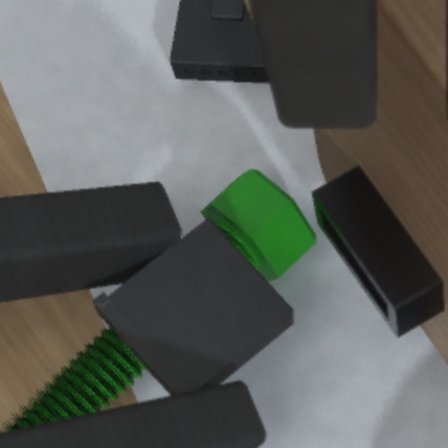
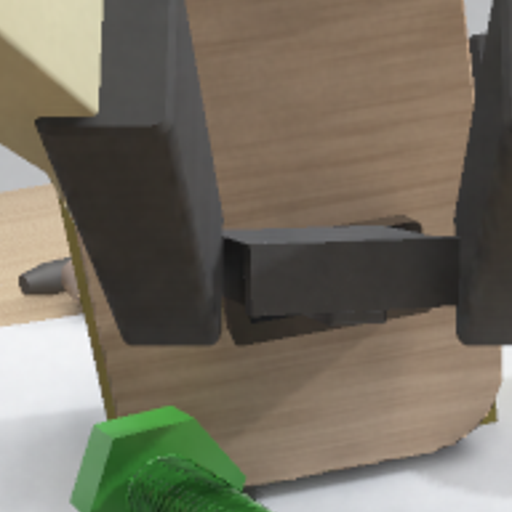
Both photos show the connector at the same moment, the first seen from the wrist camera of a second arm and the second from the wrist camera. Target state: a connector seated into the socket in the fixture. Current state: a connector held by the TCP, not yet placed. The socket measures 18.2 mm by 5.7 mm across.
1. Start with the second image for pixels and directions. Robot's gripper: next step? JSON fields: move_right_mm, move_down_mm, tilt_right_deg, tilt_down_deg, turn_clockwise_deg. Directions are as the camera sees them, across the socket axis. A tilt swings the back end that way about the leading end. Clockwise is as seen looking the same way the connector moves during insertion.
{"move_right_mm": 5.3, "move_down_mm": 4.7, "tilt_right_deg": -10, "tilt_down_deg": 1, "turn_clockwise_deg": -9}
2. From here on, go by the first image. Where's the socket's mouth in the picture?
(354, 265)
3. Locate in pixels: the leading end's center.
(252, 270)
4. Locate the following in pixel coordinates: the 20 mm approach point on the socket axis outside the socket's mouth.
(233, 334)
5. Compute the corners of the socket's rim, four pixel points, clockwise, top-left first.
(320, 208), (387, 304), (389, 321), (323, 227)
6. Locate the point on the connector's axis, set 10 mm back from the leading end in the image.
(196, 314)
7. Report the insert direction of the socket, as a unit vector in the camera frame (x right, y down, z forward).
[0.84, -0.50, 0.18]
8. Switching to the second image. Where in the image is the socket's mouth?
(327, 284)
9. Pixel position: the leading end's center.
(293, 256)
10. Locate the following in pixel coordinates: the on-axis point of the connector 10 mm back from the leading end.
(324, 265)
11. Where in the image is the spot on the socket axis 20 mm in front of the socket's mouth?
(357, 312)
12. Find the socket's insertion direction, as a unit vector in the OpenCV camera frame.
[-0.15, -0.34, 0.93]
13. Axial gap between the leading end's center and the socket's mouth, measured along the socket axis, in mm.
13.4 mm
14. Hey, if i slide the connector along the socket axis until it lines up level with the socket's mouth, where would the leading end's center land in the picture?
(278, 241)
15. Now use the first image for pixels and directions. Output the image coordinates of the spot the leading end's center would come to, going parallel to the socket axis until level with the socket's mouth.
(335, 223)
